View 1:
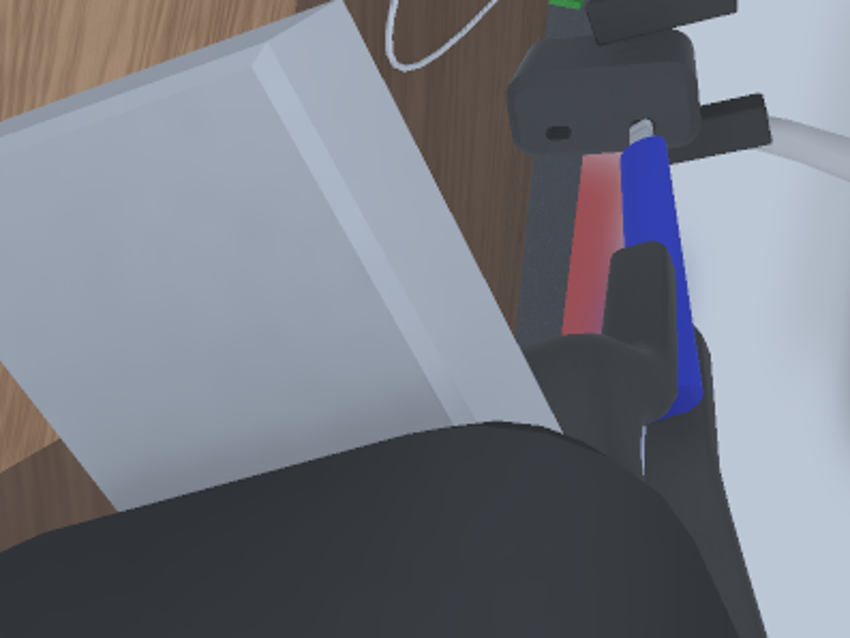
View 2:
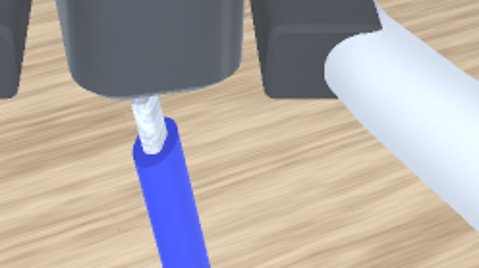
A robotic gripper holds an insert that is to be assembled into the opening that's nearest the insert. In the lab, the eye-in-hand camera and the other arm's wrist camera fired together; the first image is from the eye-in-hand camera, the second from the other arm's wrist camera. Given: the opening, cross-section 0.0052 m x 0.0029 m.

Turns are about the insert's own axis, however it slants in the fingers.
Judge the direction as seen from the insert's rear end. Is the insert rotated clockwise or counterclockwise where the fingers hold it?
Counterclockwise
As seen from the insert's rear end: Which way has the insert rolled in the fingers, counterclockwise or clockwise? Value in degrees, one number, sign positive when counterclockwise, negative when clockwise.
13
